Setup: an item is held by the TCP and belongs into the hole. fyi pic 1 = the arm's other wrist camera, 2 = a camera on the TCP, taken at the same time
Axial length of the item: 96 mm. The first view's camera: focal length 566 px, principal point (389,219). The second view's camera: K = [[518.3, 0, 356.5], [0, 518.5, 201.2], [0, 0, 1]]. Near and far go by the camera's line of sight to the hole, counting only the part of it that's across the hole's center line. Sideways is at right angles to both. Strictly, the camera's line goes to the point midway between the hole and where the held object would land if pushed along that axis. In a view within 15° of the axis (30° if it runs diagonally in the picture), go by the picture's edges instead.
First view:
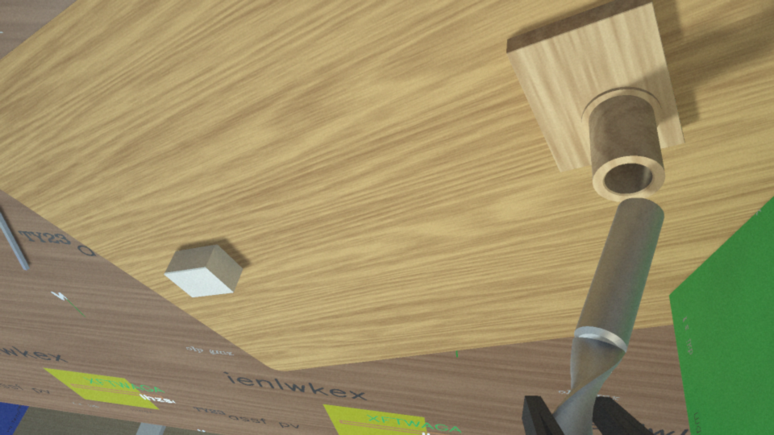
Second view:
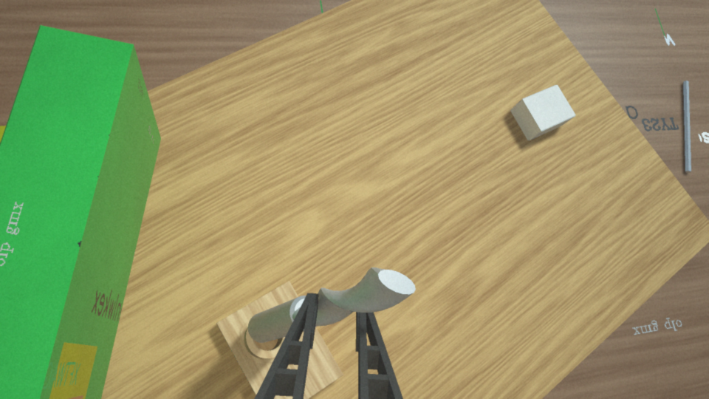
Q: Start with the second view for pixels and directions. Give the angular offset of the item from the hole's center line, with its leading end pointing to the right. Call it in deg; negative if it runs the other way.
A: -17

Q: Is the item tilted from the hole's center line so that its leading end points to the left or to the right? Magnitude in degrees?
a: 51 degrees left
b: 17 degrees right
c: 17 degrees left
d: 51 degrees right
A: c

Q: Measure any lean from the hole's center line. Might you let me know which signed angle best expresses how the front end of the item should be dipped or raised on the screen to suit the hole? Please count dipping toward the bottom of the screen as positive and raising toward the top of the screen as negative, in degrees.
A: -4°

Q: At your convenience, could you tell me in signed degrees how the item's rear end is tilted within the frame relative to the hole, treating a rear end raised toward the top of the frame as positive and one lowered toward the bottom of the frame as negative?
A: +4°

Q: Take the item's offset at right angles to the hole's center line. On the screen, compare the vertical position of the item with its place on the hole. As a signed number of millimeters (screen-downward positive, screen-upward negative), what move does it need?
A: +2.5 mm

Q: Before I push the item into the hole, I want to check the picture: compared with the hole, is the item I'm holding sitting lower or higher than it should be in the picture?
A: higher
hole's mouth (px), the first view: (628,180)
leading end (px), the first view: (641,209)
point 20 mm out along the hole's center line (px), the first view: (635,238)
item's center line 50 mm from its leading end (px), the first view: (590,372)
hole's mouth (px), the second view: (268,335)
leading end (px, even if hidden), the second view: (260,328)
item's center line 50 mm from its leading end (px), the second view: (316,309)
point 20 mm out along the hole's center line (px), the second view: (272,333)
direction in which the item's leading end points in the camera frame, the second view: [-0.51, 0.32, 0.80]
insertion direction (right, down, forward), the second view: [-0.23, 0.29, 0.93]
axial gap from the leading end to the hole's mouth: 7.8 mm
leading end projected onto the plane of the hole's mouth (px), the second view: (259,329)
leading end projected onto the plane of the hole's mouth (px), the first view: (638,188)

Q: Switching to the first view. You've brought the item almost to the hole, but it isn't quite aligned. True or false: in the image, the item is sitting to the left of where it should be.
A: False

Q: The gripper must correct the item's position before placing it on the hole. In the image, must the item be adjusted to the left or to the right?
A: To the left
